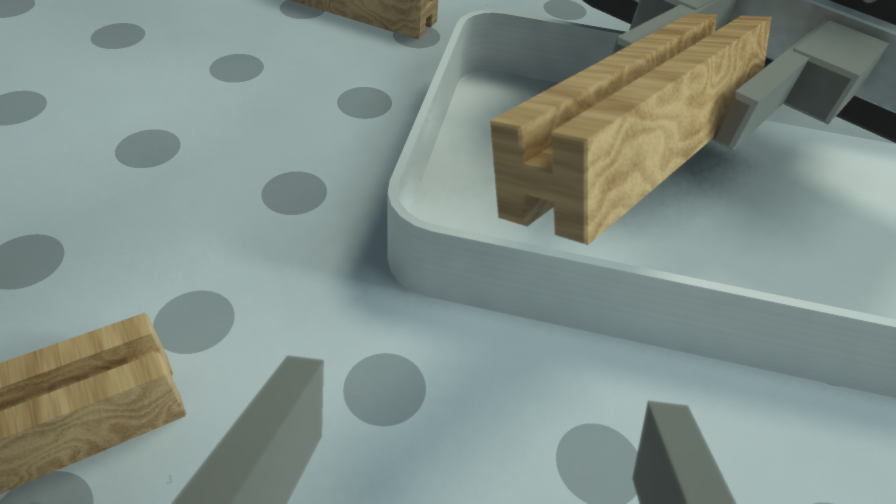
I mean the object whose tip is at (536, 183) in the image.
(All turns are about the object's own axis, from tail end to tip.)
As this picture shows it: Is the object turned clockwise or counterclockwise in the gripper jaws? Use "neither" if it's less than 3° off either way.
Counterclockwise
